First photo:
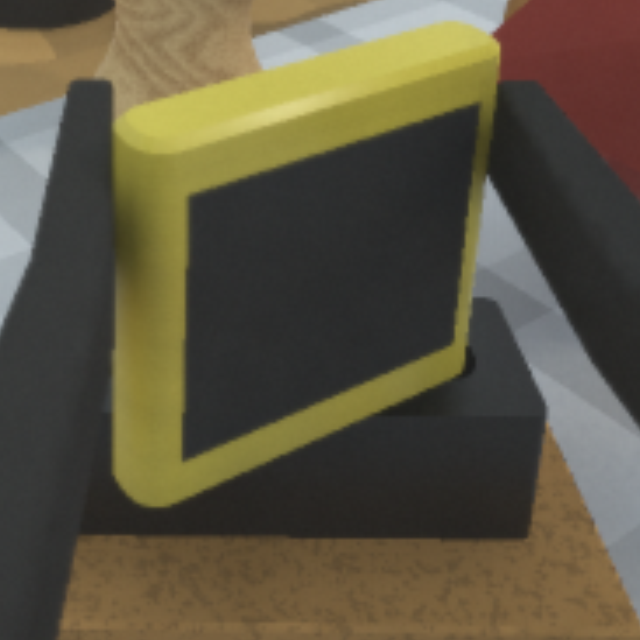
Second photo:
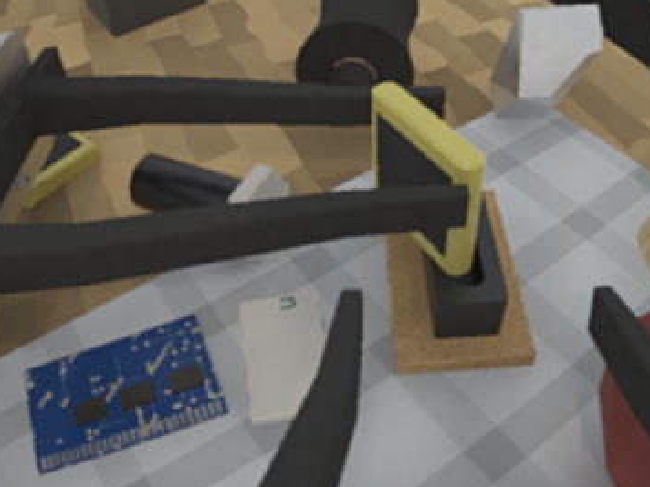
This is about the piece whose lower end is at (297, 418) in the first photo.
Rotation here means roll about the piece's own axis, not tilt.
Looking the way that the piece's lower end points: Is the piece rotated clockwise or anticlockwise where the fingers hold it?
anticlockwise
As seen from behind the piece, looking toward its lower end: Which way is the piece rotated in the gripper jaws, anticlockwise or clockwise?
anticlockwise
